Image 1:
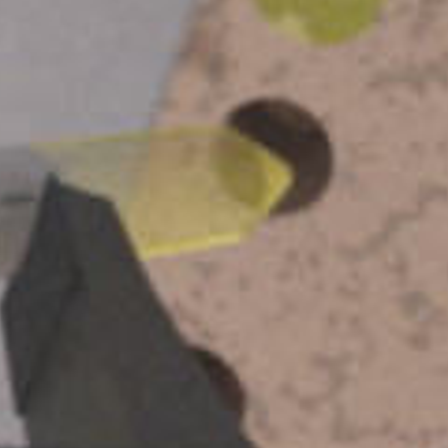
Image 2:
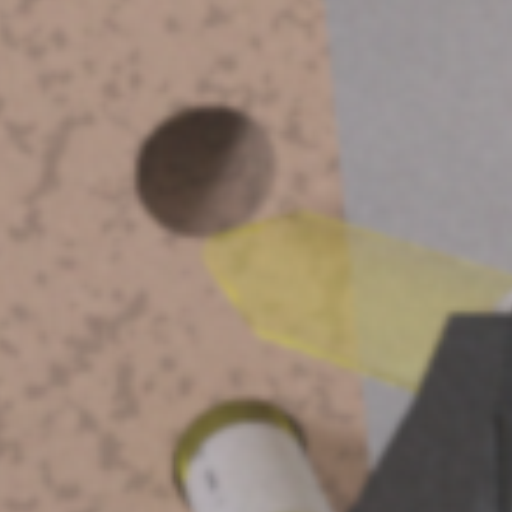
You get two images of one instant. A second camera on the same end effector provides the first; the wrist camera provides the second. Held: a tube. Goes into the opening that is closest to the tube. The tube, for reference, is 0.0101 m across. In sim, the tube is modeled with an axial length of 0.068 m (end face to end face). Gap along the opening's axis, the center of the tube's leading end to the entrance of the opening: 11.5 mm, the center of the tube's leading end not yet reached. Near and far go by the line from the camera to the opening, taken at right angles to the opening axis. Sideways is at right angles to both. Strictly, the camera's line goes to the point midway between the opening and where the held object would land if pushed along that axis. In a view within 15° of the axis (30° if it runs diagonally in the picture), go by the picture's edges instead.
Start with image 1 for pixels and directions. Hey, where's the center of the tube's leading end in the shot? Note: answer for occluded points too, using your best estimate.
(279, 175)

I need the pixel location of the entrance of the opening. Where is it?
(272, 157)

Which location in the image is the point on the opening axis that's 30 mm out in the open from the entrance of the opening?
(223, 262)

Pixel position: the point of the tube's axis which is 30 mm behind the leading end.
(58, 204)

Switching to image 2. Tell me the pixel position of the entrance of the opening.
(205, 171)

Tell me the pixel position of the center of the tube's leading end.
(214, 250)

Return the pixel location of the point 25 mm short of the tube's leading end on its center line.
(434, 324)

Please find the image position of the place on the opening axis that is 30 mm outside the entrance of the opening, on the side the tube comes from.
(274, 304)

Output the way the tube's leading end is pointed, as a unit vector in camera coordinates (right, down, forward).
[-0.76, -0.16, 0.63]

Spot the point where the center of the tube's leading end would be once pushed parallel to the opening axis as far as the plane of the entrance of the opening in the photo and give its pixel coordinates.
(191, 202)

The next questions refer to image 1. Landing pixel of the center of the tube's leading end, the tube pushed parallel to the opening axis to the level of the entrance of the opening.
(295, 139)

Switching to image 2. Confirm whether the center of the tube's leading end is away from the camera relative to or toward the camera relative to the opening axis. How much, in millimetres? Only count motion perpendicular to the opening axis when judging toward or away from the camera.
away, 1.9 mm

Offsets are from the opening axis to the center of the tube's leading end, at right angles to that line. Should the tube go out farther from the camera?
No

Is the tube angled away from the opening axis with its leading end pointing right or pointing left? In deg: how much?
left, 28°

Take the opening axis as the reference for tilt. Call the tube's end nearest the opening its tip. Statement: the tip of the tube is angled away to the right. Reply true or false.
false

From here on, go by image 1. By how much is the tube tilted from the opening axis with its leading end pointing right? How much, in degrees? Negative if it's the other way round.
29

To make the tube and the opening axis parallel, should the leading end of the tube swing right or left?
left
